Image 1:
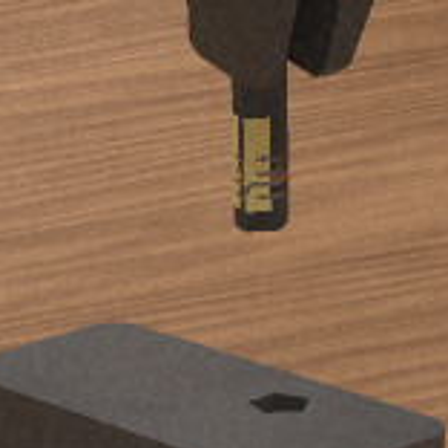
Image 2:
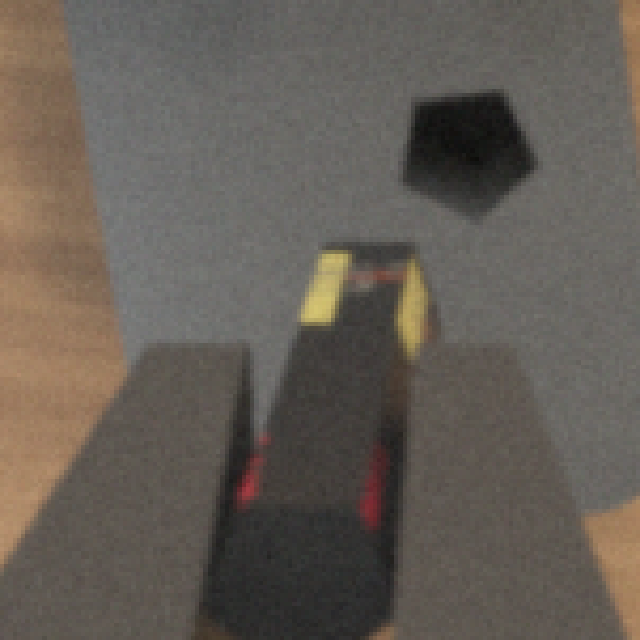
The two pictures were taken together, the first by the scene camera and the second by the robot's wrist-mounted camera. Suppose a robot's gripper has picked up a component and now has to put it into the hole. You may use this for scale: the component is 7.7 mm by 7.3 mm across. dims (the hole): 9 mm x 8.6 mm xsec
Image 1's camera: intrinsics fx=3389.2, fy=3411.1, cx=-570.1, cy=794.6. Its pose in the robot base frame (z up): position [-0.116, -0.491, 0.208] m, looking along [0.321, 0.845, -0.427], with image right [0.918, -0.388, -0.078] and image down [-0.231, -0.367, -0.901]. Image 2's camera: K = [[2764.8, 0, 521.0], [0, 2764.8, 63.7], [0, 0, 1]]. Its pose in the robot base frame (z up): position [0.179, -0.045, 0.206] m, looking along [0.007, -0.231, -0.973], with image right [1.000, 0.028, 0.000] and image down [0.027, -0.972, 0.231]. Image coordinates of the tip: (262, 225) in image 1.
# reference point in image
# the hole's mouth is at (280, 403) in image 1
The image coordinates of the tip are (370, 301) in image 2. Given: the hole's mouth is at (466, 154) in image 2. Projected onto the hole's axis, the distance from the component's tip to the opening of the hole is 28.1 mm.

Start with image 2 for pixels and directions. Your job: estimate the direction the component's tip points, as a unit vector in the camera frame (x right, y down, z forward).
[0.01, -0.17, 0.99]

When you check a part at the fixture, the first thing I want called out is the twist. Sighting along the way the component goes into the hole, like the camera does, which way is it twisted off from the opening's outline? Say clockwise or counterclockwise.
clockwise

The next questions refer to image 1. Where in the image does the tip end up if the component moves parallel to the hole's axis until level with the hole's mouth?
(257, 410)

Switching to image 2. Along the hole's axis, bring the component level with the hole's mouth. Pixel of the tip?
(393, 163)

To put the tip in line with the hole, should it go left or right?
right

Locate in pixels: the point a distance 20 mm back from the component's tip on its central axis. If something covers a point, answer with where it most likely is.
(344, 409)

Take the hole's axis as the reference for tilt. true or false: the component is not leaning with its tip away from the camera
false

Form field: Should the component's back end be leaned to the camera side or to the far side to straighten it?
The back end should be leaned 3° to the far side.

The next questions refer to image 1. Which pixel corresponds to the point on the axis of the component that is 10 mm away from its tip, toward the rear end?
(260, 157)

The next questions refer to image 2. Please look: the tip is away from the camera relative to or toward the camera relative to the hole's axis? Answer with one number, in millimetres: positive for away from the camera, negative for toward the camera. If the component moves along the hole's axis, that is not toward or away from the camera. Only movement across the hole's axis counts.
1.2

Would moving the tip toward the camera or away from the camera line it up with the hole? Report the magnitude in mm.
1.2 mm toward

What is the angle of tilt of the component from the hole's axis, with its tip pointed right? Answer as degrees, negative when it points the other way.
1

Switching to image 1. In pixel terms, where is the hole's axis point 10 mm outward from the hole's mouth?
(282, 338)

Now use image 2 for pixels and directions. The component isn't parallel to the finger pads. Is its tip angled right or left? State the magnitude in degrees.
0°

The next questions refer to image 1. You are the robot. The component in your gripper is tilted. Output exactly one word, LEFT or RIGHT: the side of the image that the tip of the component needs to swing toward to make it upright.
LEFT
